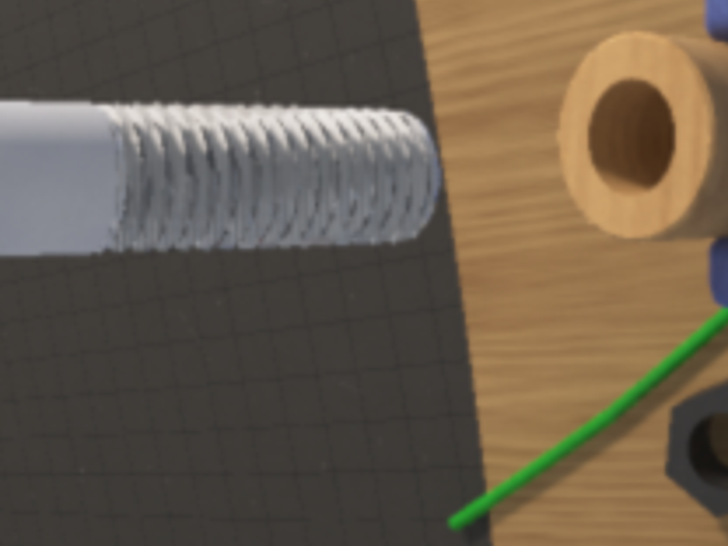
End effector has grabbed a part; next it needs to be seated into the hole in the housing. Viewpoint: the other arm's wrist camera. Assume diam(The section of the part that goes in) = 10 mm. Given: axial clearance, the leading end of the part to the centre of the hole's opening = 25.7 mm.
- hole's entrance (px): (630, 137)
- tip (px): (400, 176)
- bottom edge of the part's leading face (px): (399, 240)
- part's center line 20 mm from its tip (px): (162, 177)
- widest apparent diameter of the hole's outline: 118 px
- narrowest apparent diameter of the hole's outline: 88 px
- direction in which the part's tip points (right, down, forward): [0.90, -0.01, 0.44]
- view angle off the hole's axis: 40°
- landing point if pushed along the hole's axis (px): (623, 176)
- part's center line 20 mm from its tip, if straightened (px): (165, 176)

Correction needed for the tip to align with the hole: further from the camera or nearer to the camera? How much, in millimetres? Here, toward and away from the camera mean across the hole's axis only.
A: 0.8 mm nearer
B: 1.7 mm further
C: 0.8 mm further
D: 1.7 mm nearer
A

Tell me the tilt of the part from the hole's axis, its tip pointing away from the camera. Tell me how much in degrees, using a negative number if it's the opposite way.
-1
